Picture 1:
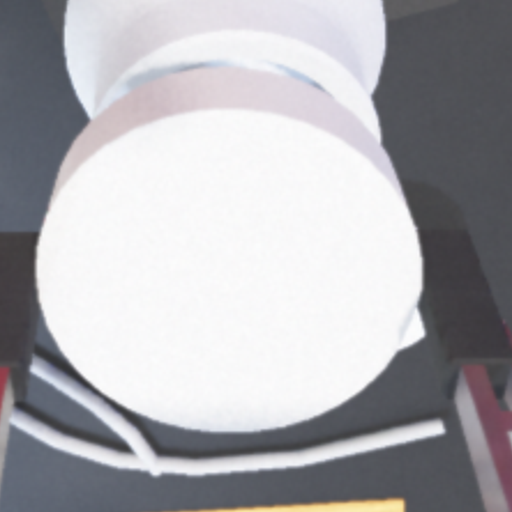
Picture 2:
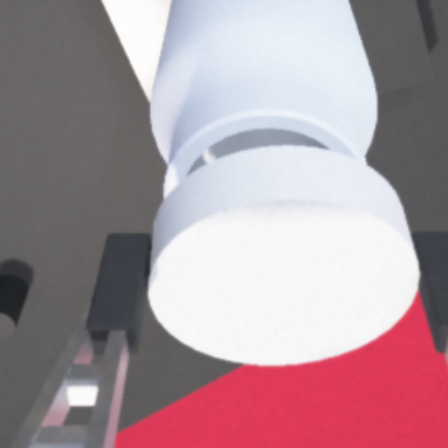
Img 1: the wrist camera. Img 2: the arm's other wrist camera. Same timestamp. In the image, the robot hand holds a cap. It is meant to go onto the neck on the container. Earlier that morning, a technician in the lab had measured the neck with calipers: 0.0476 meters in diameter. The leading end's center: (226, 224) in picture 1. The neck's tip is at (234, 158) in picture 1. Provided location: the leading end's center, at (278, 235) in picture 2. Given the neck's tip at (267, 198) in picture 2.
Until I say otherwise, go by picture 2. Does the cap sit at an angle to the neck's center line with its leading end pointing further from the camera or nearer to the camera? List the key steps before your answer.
If it were straight, the cap would be seen about 43° from end-on
It's seen about 51° from end-on
Its rear end leans 51 - 43 = 8° further from the camera, so its leading end points nearer to the camera
So: Nearer
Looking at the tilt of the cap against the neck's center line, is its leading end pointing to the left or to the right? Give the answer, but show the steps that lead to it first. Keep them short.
Leading end at (278, 235)
10 mm back along its center line: (282, 275)
If it were straight, that would be at (280, 270)
The difference has a component of 1.3 px to the right
At about 5.01 px/mm, that's 1.3 / 5.01 = 0.3 mm
Its rear end leans asin(0.3 / 10) = 2° that way, so its leading end points to the left
So: Left
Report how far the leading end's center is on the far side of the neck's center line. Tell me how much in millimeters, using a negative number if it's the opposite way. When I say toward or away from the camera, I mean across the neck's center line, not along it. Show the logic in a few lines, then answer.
Picture 2: leading end at (278, 235), neck at (267, 198)
Picture 1: leading end at (226, 224), neck at (234, 158)
Let g be the gap along the axis, d the offset away from picture 2's camera, and s the offset to the right in picture 2
s ≈ 2.1 mm
In picture 2 it looks 7.6 mm out along the axis: 0.64 g + 0.77 d - 0.01 s = 7.6
In picture 1 it looks 9.7 mm out along the axis: 0.62 g - 0.78 d - 0.03 s = 9.7
Solving: g = 13.8 mm, d = -1.6 mm
So: -1.6
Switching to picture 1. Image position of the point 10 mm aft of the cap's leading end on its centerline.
(227, 265)
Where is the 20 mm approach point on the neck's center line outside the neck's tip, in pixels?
(241, 246)
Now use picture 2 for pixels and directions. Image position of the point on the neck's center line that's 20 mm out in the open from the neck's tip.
(270, 262)
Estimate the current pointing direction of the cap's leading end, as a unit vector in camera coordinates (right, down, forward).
[-0.04, -0.59, 0.81]
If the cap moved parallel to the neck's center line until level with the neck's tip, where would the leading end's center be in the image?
(276, 193)
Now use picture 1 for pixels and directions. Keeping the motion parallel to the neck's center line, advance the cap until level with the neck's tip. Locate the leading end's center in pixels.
(222, 166)
